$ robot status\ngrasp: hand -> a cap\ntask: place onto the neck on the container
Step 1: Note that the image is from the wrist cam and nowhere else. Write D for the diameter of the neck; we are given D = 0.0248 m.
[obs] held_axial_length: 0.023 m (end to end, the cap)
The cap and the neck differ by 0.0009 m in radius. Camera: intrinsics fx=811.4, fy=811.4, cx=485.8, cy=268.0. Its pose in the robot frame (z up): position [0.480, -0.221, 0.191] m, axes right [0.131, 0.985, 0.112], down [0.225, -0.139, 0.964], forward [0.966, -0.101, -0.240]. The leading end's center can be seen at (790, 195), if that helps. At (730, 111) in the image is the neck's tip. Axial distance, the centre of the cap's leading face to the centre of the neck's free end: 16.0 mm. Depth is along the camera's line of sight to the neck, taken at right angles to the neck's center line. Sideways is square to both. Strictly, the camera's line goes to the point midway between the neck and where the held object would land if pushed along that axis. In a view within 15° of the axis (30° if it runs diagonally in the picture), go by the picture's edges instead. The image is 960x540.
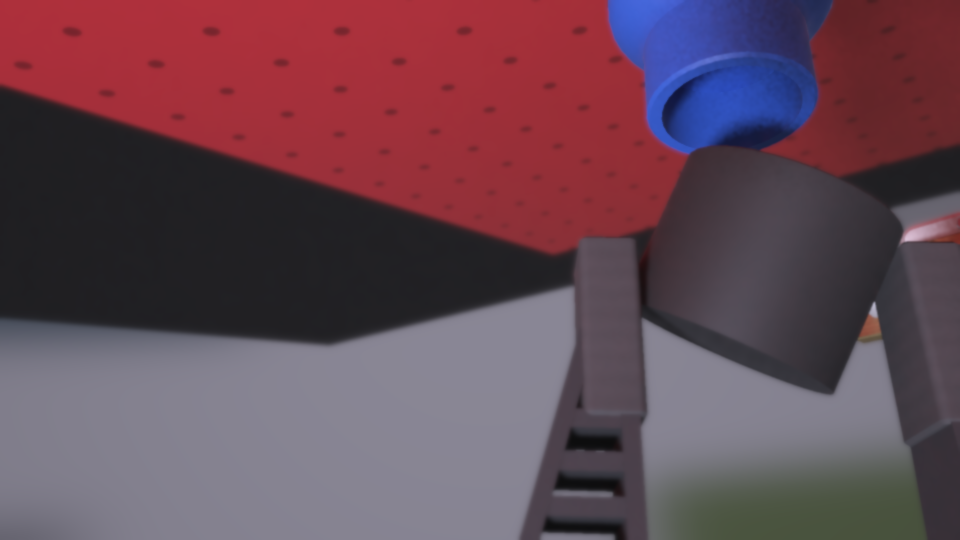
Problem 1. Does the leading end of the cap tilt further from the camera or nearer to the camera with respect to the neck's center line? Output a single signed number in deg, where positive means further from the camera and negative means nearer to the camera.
-13

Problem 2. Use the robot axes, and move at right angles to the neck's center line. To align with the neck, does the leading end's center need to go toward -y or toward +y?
-y

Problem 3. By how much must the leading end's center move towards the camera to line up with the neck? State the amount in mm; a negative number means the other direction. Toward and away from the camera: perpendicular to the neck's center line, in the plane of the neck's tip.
0.0

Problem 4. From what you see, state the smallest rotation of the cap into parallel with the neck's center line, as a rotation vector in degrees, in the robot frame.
[-25, -17, -9]

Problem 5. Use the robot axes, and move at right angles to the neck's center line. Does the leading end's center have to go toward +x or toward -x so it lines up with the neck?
+x

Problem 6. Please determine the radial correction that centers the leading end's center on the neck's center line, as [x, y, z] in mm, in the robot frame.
[1.5, -6.4, -0.4]

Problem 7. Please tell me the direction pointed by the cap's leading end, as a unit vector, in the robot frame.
[-0.09, 0.54, -0.84]
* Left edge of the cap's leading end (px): (689, 162)
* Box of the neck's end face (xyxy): [650, 57, 814, 157]
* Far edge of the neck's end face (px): (738, 155)
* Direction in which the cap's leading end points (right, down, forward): [0.42, -0.90, 0.06]
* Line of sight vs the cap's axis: 74°
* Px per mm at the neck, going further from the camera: 4.1
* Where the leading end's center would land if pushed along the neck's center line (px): (777, 103)
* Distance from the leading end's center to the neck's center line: 6.6 mm
